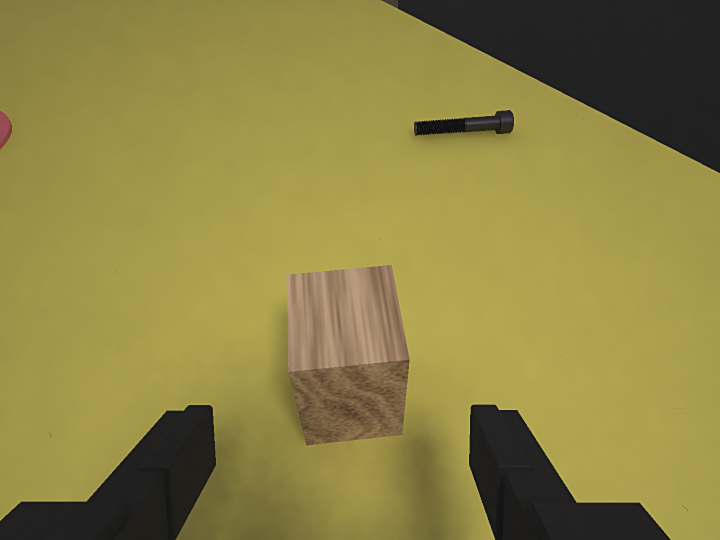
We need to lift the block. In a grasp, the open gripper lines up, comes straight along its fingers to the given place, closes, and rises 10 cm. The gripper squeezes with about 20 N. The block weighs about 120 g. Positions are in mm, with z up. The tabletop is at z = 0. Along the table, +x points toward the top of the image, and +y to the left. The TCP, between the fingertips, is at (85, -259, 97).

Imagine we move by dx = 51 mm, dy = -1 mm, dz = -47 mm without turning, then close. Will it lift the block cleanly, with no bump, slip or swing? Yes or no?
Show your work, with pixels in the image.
Open fingertips: (260, 371) and (443, 370)
Their height above the table: 51 mm
Way in: clear.
The fingers overlap it by 26 mm from their tips.
Width at the pads: 51 mm
Once gripped, the pads press on it head-on.
Weight: about 120 g
Center of mass: (347, 358)
The pads can hold that.
Answer: Yes

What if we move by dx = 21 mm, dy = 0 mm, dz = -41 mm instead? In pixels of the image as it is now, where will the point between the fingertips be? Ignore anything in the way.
(347, 427)

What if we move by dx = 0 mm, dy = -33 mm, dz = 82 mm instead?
(477, 276)

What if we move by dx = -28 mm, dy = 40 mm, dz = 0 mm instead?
(205, 529)

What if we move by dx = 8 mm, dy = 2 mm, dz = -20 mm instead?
(339, 437)

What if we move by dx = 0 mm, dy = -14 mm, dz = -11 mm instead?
(382, 448)

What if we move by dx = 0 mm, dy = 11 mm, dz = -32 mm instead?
(316, 470)

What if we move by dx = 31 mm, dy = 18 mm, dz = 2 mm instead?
(293, 353)

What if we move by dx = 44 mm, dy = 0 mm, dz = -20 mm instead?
(346, 352)
